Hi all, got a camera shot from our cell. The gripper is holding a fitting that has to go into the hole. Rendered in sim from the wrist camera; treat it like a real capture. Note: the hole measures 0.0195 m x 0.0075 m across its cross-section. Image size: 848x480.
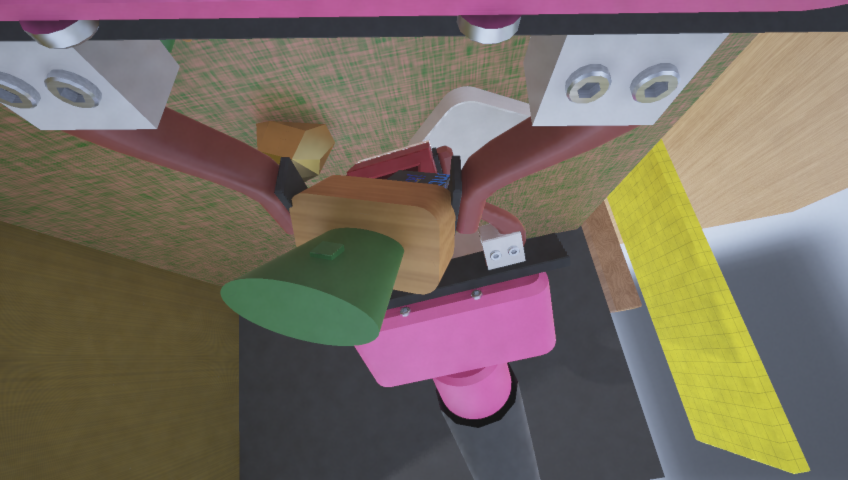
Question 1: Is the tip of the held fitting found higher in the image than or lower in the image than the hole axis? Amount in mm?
4 mm higher
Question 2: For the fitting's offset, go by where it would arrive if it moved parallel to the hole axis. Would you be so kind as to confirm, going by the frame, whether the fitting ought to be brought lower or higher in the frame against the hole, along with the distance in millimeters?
Lower, 4 mm
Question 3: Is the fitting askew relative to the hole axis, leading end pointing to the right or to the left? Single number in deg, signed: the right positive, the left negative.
16
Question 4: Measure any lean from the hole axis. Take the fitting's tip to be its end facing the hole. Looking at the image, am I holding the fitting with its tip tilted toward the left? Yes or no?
No
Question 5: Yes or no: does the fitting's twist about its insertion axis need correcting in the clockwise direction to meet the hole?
No
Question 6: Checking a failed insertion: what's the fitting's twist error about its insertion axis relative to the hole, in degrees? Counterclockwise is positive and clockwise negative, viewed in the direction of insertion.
-17°
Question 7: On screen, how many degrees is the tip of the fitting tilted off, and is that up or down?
5°, up
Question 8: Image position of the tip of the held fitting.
(425, 181)
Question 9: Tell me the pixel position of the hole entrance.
(394, 184)
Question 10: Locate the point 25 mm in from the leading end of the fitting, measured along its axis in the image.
(396, 210)
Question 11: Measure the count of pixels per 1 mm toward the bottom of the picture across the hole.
2.8
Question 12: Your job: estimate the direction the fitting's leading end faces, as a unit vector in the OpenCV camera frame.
[0.31, -0.44, 0.84]
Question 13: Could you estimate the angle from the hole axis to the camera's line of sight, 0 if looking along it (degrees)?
15
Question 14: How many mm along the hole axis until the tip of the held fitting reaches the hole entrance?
Can't tell exactly from nearly end-on: about 10 to 23 mm. A side view would help.
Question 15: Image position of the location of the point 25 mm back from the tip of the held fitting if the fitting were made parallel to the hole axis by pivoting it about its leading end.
(423, 204)
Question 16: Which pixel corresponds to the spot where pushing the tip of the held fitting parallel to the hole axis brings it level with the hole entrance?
(426, 172)
